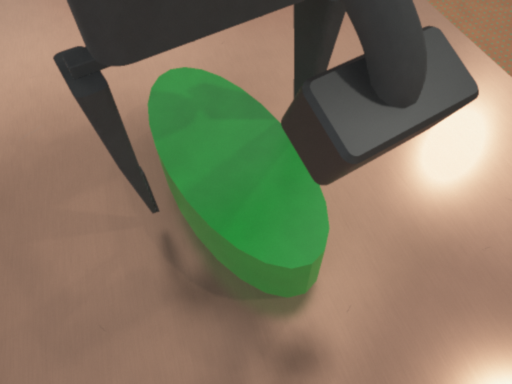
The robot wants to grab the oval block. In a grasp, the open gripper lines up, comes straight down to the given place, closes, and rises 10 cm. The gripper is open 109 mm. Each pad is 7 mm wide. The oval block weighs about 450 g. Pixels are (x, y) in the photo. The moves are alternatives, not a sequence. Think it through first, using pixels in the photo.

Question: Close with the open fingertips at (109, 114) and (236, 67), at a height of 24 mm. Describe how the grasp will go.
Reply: Way in: clear.
The fingers overlap it by 17 mm from their tips.
They meet a corner or a slope.
That's too steep for friction to hold.
Answer: It slips out as the fingers close.

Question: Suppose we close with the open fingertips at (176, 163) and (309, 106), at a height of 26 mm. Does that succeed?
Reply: Way in: a finger hits the oval block at (169, 144).
Answer: No.

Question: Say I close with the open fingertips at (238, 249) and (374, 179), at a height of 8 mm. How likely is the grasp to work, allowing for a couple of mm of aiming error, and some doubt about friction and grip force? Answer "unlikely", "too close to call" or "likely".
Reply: Way in: a finger hits the oval block at (231, 218).
Answer: unlikely
